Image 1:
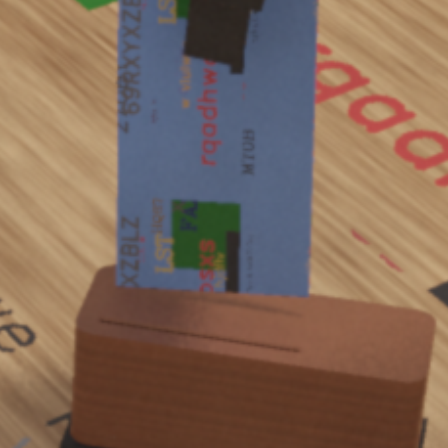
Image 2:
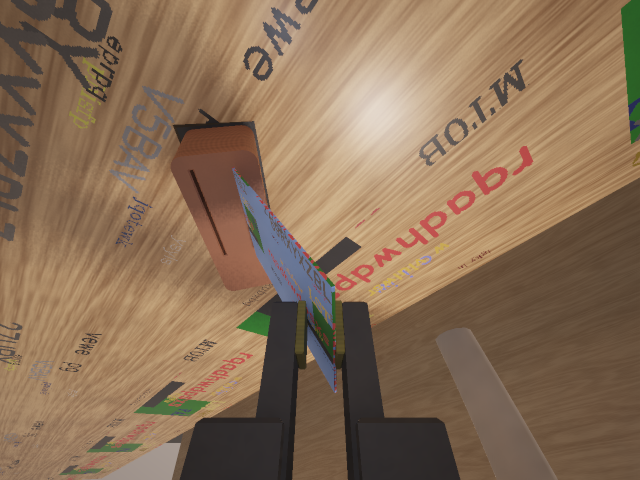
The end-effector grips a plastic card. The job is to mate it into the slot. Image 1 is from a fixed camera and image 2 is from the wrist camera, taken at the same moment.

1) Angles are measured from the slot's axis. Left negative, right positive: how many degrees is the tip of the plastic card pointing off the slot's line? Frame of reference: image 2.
-14°
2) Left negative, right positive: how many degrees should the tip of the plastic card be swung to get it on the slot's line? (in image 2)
14°
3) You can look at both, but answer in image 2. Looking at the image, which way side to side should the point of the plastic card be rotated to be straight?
Right
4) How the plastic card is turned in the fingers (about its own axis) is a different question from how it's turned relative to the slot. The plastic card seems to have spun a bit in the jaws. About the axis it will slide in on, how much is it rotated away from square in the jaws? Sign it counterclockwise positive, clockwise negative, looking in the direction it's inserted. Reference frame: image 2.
3°
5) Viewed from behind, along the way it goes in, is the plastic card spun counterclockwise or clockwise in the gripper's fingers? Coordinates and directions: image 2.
counterclockwise
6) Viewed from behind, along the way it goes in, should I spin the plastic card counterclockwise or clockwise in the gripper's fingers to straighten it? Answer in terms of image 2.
clockwise
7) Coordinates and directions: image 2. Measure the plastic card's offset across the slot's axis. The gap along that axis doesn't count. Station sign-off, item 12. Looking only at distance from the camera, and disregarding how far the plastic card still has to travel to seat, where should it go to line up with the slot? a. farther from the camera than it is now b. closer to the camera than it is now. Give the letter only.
a
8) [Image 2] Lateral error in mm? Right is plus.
17.5 mm
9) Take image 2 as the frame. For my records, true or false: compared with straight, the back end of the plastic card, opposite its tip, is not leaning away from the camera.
True
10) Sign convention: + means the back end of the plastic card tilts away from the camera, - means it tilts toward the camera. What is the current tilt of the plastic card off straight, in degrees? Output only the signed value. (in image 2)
-10
